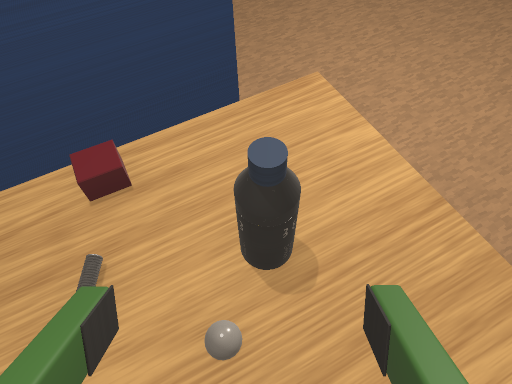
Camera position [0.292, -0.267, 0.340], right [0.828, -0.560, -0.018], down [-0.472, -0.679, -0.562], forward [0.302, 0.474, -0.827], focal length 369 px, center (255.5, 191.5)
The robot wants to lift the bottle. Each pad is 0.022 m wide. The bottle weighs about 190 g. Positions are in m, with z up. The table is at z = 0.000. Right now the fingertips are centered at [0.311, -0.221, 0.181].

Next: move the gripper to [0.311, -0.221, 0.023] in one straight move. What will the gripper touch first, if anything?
Nothing
